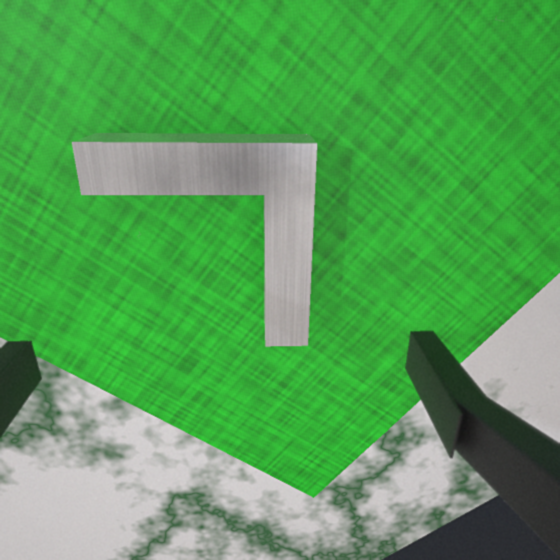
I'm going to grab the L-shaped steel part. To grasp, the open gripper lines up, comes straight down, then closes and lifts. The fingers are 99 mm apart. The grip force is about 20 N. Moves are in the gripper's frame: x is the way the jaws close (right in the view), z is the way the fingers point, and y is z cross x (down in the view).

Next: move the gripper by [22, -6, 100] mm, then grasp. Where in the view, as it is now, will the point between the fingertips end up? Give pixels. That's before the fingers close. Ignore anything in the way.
[286, 219]

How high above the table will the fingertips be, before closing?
16 mm

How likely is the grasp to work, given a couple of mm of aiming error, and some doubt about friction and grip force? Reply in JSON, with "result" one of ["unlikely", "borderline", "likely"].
{"result": "likely"}

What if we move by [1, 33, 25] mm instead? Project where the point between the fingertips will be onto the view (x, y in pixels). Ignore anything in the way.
[238, 393]

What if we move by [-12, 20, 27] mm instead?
[198, 358]

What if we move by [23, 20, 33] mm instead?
[298, 347]
